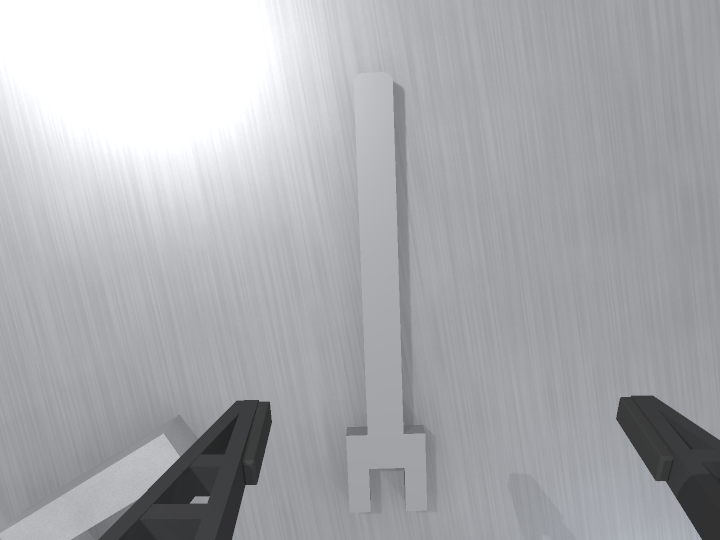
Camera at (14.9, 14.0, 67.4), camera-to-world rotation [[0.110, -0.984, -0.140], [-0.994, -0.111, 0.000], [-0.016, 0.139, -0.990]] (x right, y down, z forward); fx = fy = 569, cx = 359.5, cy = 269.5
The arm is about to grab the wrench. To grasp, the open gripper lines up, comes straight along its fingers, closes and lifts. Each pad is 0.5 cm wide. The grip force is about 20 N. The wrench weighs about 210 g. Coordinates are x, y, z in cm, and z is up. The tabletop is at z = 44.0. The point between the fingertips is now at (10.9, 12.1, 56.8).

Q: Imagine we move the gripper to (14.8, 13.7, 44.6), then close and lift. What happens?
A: It's held firmly, and lifts cleanly.

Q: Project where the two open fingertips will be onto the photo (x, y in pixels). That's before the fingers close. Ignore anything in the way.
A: (293, 194) and (462, 191)
